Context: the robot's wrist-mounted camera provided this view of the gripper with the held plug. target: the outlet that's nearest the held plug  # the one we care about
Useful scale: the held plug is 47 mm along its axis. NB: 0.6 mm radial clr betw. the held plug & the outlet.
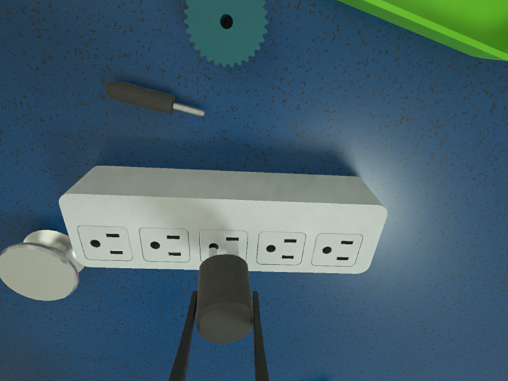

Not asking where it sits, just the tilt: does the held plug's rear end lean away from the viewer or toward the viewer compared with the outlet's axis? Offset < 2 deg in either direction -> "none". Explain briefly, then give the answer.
Tip at [223, 249]
30 mm back along its center line: [224, 294]
If it were straight, that would be at [219, 290]
The difference has a component of 3.6 px away from the viewer
At about 1.43 px/mm, that's 3.6 / 1.43 = 2.5 mm
Its rear end leans asin(2.5 / 30) = 5° that way, so its tip points toward the viewer
Answer: Away
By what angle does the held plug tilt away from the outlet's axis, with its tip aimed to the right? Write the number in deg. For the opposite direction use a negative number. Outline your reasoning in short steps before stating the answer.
Tip at [223, 249]
30 mm back along its center line: [224, 294]
If it were straight, that would be at [219, 290]
The difference has a component of 5.5 px to the right
At about 2.05 px/mm, that's 5.5 / 2.05 = 2.7 mm
Its rear end leans asin(2.7 / 30) = 5° that way, so its tip points to the left
Answer: -5
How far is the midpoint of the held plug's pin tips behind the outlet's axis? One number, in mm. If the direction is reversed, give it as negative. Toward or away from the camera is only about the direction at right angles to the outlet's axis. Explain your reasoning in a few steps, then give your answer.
Tip at [223, 249], outlet at [223, 247]
Gap along the axis ≈ 4.6 mm
Pushed straight in, it lands at [223, 244]
Its miss has a component of 2.8 px toward the viewer
Scale that way ≈ 1.31 px/mm
Offset = 2.8 / 1.31 = 2.1 mm
Answer: -2.1
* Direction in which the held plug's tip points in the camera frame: [-0.11, -0.56, 0.82]
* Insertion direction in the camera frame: [-0.03, -0.48, 0.88]
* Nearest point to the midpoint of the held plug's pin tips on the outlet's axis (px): [223, 252]
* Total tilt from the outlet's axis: 7 deg
